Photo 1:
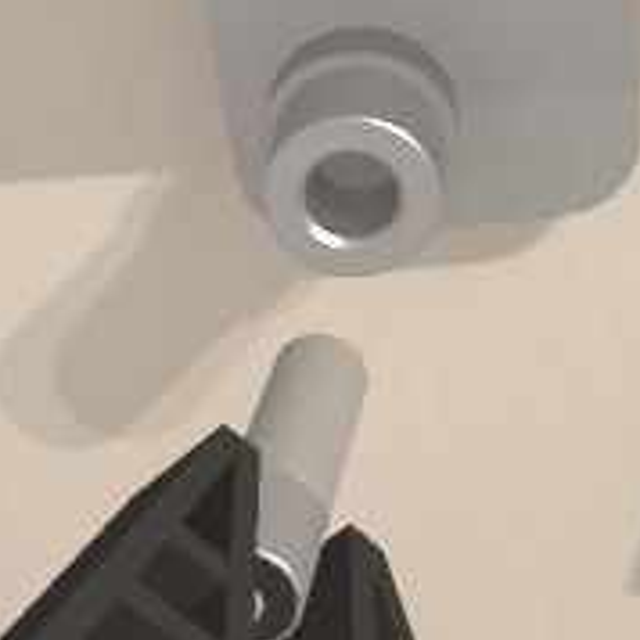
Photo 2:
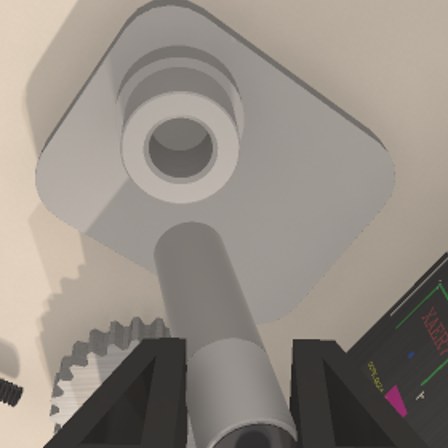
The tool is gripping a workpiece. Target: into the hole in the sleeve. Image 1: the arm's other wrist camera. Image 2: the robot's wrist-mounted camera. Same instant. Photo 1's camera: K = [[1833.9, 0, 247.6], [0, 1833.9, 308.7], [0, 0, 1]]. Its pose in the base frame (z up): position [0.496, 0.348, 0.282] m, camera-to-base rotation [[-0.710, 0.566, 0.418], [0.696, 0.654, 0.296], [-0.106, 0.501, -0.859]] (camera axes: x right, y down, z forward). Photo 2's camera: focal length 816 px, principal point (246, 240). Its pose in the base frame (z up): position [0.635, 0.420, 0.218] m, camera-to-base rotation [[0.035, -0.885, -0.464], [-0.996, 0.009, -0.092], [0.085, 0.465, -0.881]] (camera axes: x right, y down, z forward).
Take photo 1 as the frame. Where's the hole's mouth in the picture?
(351, 200)
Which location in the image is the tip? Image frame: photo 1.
(320, 375)
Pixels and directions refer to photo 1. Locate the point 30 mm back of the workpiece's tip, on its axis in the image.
(272, 517)
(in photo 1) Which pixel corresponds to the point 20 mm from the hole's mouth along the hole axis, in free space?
(341, 275)
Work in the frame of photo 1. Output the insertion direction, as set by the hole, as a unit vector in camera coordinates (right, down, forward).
[0.11, -0.50, 0.86]
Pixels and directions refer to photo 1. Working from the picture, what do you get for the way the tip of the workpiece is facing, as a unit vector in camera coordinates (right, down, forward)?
[0.19, -0.42, 0.89]
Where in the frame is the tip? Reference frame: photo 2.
(189, 252)
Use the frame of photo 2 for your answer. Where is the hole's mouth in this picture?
(180, 150)
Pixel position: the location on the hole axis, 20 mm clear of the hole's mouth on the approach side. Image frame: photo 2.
(182, 193)
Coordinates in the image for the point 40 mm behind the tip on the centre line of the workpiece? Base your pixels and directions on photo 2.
(245, 435)
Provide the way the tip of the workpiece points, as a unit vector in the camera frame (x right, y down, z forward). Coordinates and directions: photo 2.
[-0.21, -0.46, 0.86]
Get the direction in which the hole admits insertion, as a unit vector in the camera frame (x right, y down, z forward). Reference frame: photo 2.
[-0.09, -0.46, 0.88]
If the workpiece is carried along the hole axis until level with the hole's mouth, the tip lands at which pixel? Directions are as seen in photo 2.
(184, 147)
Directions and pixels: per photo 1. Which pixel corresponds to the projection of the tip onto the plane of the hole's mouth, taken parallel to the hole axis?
(344, 199)
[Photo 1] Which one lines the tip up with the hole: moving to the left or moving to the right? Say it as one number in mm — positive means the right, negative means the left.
0.9
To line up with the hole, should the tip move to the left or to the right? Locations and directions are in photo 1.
Right
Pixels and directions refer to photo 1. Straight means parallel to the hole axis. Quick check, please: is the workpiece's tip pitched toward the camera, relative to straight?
No
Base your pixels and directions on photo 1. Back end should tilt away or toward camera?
away
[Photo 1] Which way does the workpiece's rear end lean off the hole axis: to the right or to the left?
Left
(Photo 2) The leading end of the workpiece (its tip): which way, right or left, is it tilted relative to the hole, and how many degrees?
Left, 7°
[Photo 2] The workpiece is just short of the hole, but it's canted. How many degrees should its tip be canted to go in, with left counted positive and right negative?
-7°
